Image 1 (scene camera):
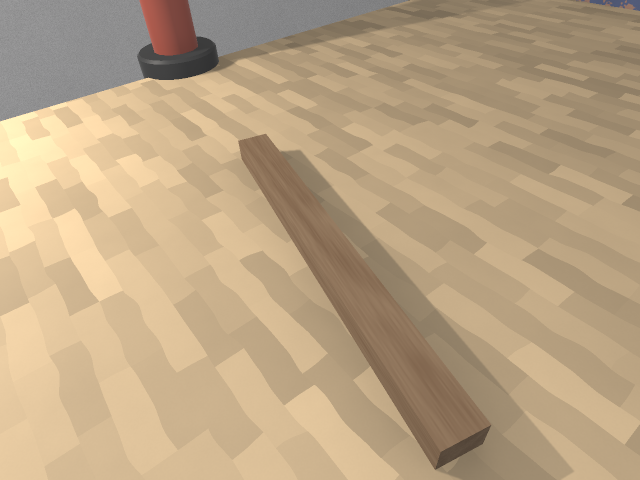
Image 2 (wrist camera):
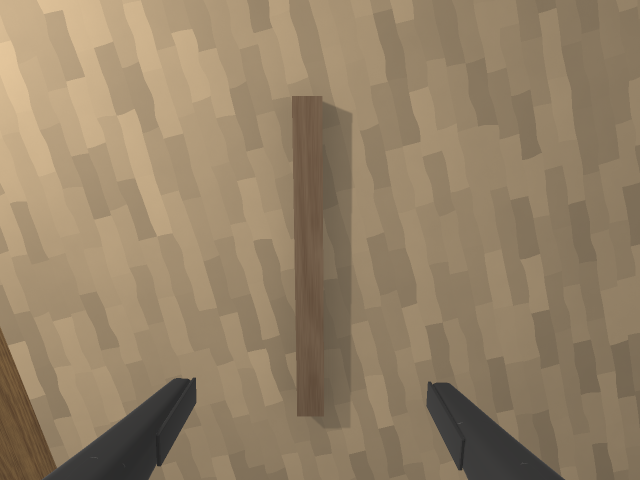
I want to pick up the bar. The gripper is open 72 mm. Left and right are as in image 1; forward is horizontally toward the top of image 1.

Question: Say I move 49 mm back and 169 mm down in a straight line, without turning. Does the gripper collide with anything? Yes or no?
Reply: No
